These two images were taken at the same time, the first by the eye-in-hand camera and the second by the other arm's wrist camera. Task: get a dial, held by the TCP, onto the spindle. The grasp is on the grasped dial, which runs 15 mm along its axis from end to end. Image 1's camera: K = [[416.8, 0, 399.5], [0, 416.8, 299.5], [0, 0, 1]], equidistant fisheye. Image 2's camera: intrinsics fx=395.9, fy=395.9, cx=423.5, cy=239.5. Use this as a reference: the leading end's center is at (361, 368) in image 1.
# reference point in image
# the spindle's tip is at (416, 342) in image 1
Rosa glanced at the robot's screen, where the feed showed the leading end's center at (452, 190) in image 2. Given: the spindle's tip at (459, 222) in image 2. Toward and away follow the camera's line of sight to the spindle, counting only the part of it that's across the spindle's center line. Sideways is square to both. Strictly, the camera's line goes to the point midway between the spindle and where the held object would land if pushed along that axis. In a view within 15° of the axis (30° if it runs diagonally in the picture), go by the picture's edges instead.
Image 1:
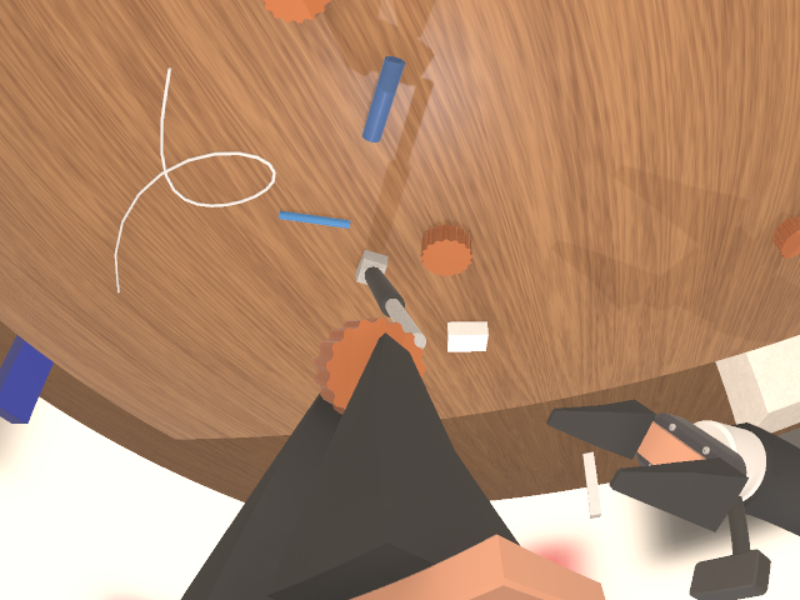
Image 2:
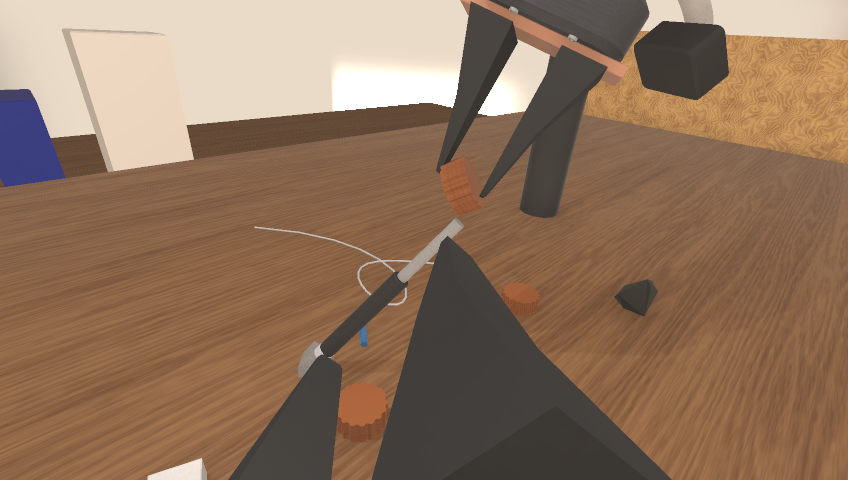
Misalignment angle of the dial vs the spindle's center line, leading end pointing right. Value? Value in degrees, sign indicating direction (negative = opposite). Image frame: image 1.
-21
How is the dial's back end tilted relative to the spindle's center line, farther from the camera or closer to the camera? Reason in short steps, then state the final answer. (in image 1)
Leading end at (361, 368)
10 mm back along its center line: (372, 370)
If it were straight, that would be at (363, 380)
The difference has a component of 4.4 px closer to the camera
At about 2.81 px/mm, that's 4.4 / 2.81 = 1.6 mm
Its back end leans asin(1.6 / 10) = 9° that way, so its leading end points farther from the camera
Final answer: closer
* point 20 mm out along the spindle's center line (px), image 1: (429, 362)
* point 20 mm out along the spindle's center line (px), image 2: (483, 199)
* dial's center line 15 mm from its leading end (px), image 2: (474, 181)
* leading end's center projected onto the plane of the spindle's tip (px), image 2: (443, 198)
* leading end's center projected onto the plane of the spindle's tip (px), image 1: (359, 360)
